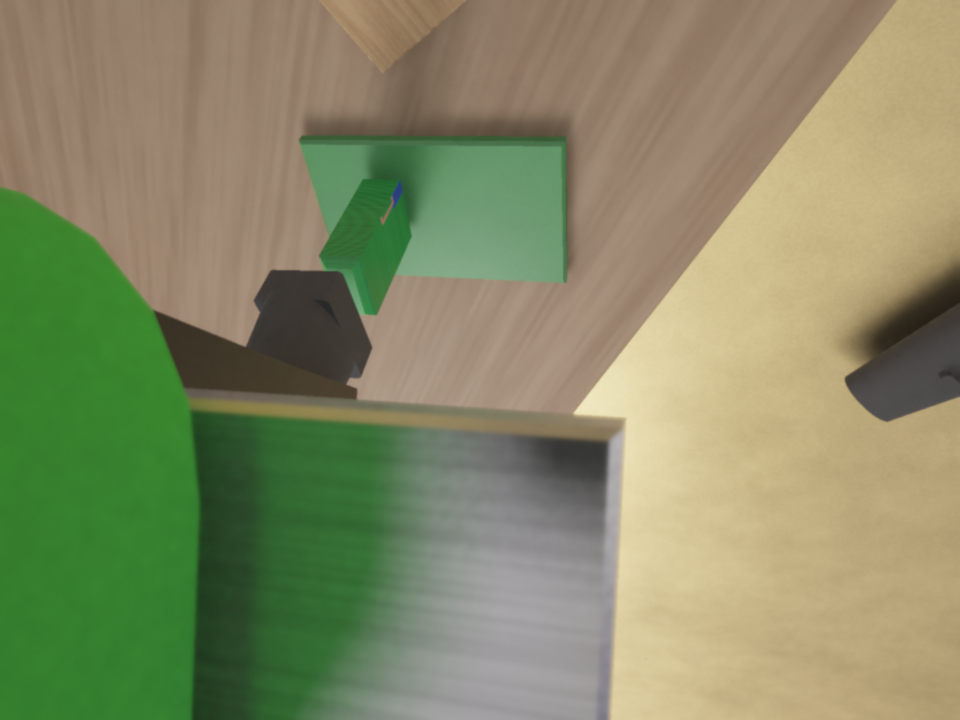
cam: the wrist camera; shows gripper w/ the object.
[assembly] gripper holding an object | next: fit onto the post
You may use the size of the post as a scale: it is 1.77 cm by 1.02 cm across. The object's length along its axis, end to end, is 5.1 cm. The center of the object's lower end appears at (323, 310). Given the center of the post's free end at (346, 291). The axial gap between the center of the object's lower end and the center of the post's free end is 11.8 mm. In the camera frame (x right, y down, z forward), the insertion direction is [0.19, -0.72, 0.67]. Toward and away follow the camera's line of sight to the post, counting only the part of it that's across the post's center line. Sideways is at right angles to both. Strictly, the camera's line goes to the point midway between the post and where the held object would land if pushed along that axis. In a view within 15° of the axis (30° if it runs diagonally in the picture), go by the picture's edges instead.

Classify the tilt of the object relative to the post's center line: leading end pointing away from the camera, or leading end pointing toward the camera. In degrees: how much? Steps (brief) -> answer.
Leading end at (323, 310)
10 mm back along its center line: (307, 345)
If it were straight, that would be at (307, 343)
The difference has a component of 1.7 px away from the camera
At about 2.99 px/mm, that's 1.7 / 2.99 = 0.6 mm
Its tail end leans asin(0.6 / 10) = 3° that way, so its leading end points toward the camera
So: toward, 3°
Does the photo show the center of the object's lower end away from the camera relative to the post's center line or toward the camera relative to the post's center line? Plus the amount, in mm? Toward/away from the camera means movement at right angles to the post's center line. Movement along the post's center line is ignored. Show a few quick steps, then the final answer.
Leading end at (323, 310), post at (346, 291)
Gap along the axis ≈ 11.8 mm
Pushed straight on, it lands at (341, 276)
Its miss has a component of 11.8 px toward the camera
Scale that way ≈ 3.0 px/mm
Offset = 11.8 / 3.0 = 3.9 mm
So: toward, 3.9 mm
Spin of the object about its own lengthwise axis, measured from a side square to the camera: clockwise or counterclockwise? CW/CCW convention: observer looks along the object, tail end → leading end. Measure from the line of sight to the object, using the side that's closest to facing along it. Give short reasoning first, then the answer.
Across its leading end, its midline runs from (289, 309) to (359, 312)
Square to the camera, that would run from (287, 294) to (359, 327)
So it's rolled about 35° counterclockwise
So: counterclockwise
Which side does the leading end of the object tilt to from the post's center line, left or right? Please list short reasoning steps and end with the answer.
Leading end at (323, 310)
10 mm back along its center line: (307, 345)
If it were straight, that would be at (307, 343)
The difference has a component of 1.6 px right
At about 4.95 px/mm, that's 1.6 / 4.95 = 0.3 mm
Its tail end leans asin(0.3 / 10) = 2° that way, so its leading end points left
So: left
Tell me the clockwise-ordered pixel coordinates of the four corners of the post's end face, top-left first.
(326, 268), (351, 269), (364, 314), (340, 313)
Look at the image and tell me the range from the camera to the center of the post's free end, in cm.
16.2 cm
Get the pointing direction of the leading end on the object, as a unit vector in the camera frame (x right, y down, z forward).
[0.19, -0.76, 0.62]
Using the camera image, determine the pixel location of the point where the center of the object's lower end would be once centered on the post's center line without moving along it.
(328, 326)
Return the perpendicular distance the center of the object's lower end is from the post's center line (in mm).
4.6 mm
